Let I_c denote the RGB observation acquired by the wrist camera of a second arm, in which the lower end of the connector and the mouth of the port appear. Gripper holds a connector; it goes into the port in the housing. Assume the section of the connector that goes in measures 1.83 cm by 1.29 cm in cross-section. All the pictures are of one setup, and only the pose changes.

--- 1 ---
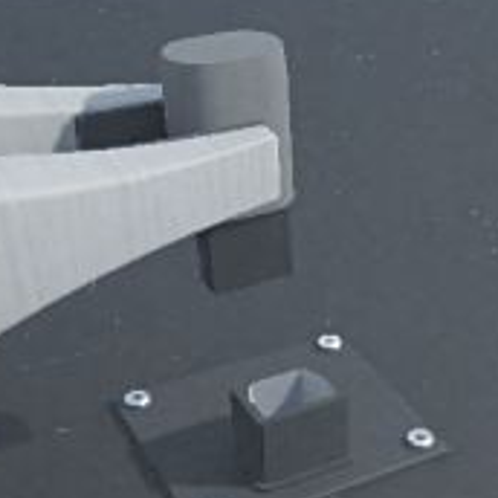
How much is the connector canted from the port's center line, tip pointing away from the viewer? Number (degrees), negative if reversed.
0
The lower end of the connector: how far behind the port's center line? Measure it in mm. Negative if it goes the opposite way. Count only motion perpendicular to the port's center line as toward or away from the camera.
6
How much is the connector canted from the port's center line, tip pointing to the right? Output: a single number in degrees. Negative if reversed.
1

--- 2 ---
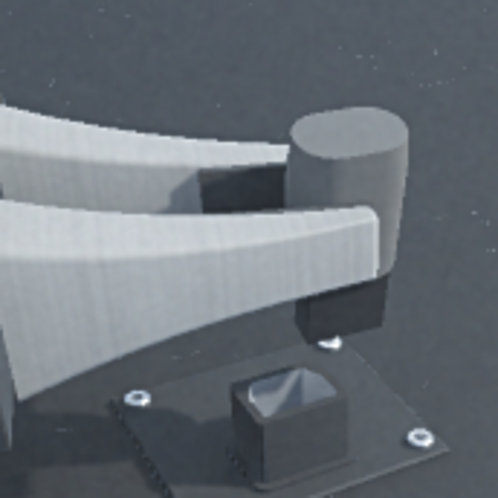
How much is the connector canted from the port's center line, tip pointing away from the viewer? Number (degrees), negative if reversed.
11
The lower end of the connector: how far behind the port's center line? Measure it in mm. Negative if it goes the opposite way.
5
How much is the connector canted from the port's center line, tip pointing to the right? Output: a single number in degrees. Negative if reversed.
-4
